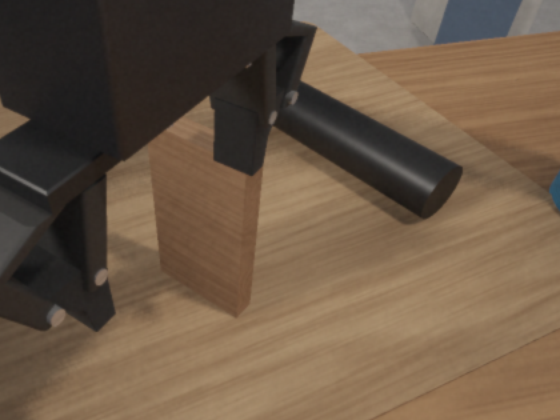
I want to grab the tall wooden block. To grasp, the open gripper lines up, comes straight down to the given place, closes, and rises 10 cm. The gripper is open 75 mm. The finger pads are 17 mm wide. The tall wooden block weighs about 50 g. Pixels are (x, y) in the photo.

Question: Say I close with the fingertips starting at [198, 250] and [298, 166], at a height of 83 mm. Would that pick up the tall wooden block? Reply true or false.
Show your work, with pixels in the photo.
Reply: Way in: clear.
The fingers overlap it by 24 mm from their tips.
Width at the pads: 13 mm
Once gripped, the pads press on it head-on.
Weight: about 50 g
Center of mass: [203, 222], 27 mm horizontally from the middle of where it's gripped
The pads can hold that.
Answer: true
